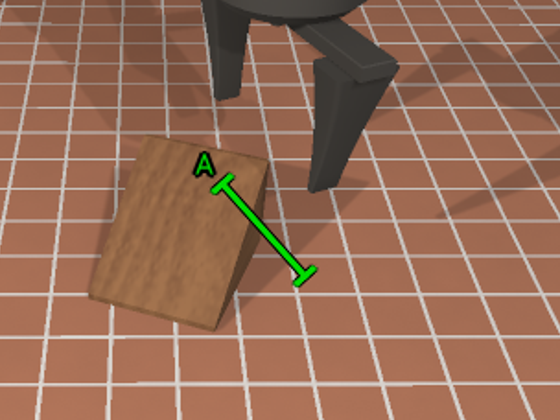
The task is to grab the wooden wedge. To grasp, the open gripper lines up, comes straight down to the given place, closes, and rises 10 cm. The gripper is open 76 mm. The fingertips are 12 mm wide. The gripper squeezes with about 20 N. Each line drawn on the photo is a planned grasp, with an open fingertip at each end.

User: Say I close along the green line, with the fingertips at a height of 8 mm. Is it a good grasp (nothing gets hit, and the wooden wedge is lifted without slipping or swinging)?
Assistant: No
